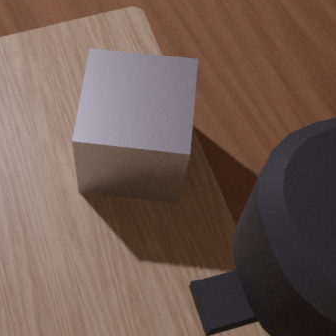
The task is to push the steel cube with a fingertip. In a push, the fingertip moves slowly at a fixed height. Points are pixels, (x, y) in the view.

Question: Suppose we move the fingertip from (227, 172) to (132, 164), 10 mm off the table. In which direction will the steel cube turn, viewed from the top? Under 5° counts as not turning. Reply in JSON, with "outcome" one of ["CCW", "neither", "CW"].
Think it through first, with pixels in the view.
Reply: In the view, it goes mostly left.
The center of mass is at (136, 128). Projected to the push's height, it's at (135, 145).
The push's line passes below the center of mass.
Pushing left, below the center of mass, turns it clockwise.
Answer: {"outcome": "CW"}
